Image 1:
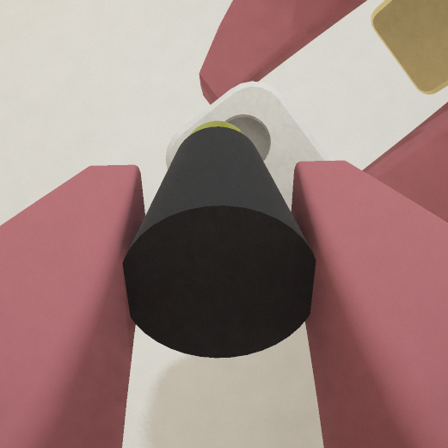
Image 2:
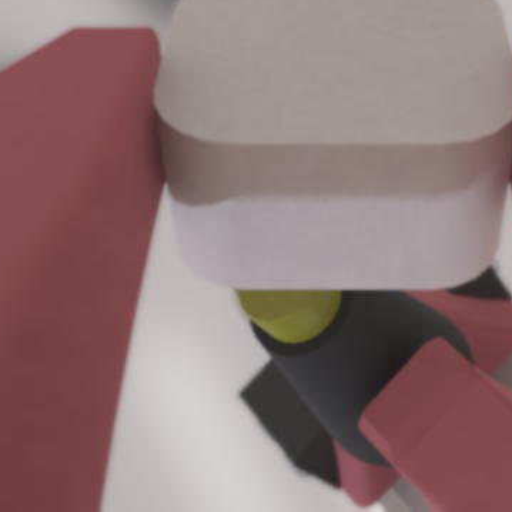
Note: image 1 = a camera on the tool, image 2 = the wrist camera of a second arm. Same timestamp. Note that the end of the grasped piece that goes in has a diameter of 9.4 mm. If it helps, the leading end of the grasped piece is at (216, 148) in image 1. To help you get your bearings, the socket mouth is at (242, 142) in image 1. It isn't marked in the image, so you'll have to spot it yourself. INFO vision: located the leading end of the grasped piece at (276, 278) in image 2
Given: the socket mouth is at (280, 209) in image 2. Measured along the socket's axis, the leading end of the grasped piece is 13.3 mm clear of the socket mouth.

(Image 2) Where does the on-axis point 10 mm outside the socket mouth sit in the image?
(284, 285)

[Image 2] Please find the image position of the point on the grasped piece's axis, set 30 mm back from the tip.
(389, 376)

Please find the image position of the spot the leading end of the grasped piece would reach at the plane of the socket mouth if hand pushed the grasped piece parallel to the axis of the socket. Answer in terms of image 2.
(270, 179)

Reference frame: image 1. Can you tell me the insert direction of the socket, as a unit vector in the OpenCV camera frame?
[0.06, -0.12, 0.99]

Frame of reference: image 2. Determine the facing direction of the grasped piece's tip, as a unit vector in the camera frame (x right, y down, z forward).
[-0.42, -0.52, -0.74]

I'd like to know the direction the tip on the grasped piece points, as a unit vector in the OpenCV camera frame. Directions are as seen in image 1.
[0.00, -0.58, 0.81]

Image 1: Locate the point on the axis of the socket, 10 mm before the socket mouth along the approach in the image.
(242, 139)

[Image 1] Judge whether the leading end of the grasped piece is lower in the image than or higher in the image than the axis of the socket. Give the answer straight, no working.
Lower

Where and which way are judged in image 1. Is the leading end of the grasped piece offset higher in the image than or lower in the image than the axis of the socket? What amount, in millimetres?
Lower, 1 mm

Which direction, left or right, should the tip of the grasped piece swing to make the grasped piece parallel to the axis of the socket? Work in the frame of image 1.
Right

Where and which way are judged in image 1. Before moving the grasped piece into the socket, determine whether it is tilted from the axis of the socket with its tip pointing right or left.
Left

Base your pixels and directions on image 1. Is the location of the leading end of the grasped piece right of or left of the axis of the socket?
Left

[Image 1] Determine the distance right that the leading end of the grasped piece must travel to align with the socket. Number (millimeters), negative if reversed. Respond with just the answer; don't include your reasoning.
4

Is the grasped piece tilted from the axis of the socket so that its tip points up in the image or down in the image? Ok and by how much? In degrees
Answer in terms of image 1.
Up, 29 degrees

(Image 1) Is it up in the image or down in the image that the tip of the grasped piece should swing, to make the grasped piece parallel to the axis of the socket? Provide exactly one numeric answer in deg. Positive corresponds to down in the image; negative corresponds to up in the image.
29

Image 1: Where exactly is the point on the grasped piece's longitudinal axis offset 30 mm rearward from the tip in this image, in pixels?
(219, 277)

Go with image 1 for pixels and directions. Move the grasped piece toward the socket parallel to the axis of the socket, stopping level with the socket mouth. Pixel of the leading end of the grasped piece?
(220, 151)
